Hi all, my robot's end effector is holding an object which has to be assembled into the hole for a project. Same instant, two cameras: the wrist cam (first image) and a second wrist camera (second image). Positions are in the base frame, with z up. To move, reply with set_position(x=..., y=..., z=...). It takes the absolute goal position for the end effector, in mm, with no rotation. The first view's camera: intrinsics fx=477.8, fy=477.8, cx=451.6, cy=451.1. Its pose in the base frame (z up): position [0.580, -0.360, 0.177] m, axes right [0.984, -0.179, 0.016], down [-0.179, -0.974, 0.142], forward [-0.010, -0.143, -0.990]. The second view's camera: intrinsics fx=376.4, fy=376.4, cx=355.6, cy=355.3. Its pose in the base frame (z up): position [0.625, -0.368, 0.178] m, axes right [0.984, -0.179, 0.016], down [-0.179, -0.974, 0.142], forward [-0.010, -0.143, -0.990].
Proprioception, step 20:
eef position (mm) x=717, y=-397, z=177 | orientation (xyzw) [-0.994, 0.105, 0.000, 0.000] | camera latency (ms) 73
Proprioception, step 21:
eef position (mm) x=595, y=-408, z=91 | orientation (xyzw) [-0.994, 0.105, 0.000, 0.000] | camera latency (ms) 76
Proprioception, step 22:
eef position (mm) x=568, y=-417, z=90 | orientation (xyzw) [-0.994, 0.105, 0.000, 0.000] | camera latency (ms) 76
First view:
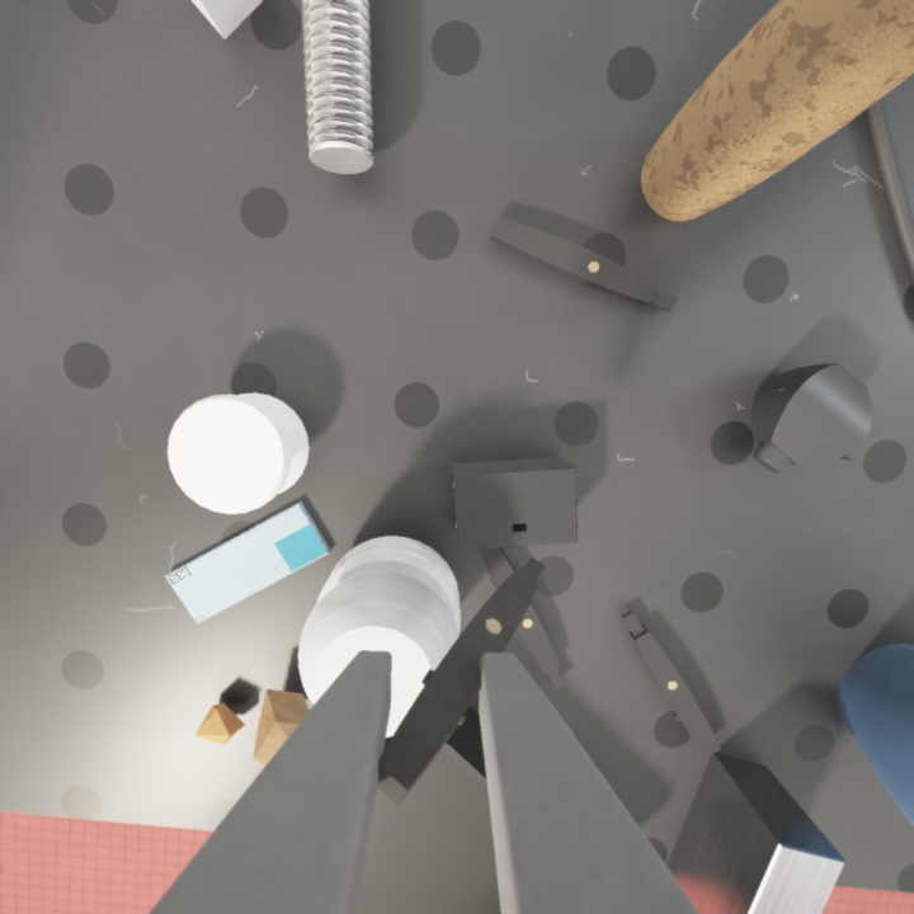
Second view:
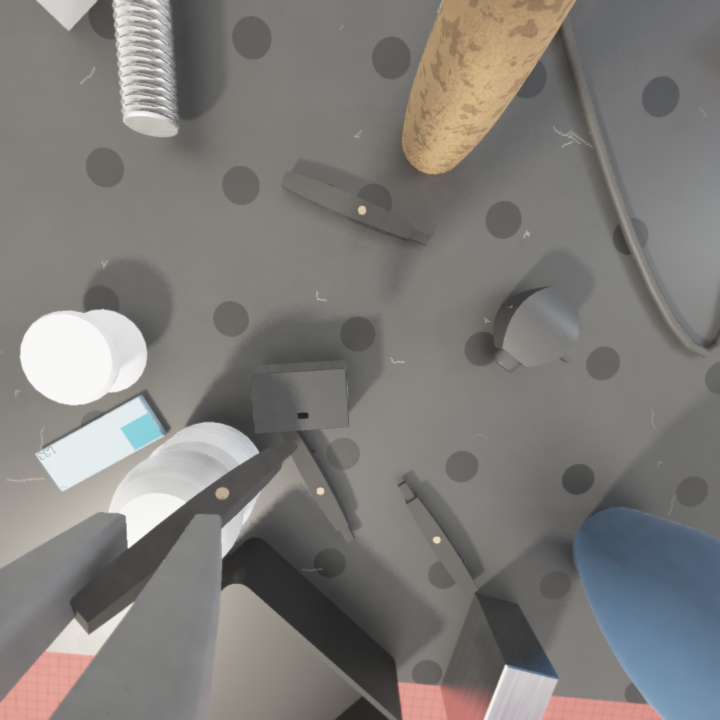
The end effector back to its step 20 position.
set_position(x=717, y=-397, z=177)
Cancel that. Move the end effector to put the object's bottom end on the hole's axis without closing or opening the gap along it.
set_position(x=568, y=-416, z=90)
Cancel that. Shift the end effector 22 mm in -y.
set_position(x=568, y=-439, z=90)
